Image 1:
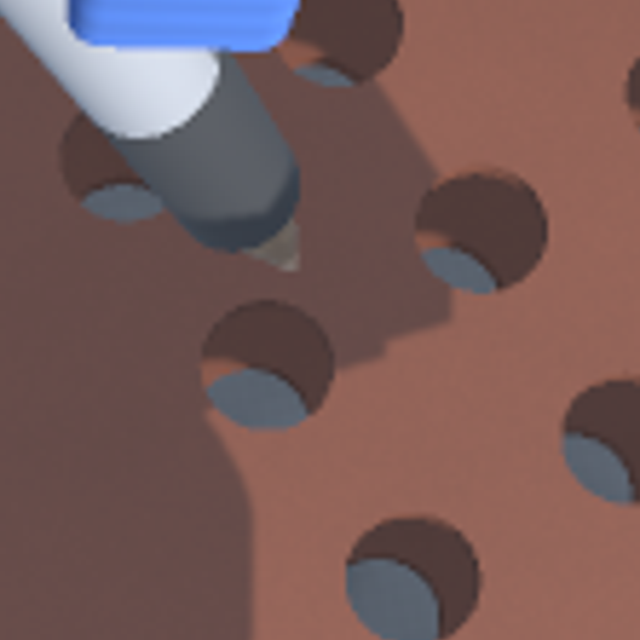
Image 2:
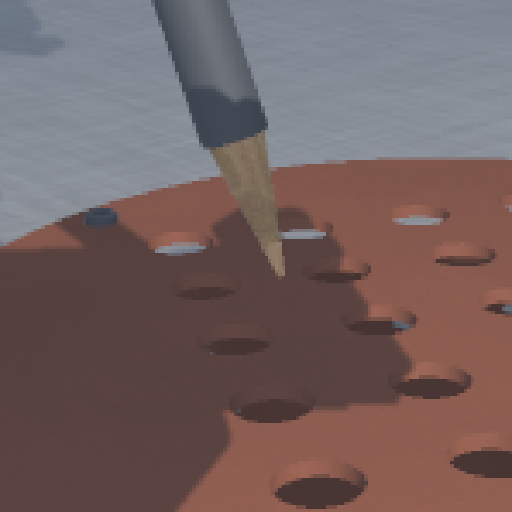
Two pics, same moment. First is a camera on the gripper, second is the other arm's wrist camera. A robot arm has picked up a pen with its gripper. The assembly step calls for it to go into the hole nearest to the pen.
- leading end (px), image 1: (292, 265)
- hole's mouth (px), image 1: (267, 365)
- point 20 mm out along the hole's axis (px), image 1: (286, 297)
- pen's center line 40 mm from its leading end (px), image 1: (165, 91)
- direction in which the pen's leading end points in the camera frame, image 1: [0.29, 0.10, 0.95]
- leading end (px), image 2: (281, 276)
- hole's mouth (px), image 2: (272, 403)
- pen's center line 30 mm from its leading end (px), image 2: (211, 64)
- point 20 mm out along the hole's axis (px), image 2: (267, 264)
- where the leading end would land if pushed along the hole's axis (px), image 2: (285, 392)
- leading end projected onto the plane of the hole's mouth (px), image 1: (275, 326)

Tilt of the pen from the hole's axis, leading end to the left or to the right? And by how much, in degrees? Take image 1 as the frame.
right, 15 degrees

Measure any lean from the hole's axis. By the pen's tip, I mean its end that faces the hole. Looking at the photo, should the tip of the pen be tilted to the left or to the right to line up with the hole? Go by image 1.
To the left.

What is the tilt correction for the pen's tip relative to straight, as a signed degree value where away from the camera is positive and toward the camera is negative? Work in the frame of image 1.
-6°

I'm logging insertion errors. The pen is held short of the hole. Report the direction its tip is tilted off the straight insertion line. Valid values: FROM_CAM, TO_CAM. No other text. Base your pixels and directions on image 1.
FROM_CAM

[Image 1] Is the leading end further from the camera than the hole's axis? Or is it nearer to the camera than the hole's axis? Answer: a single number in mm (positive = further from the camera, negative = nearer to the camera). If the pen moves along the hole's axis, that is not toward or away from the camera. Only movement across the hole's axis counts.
3.6
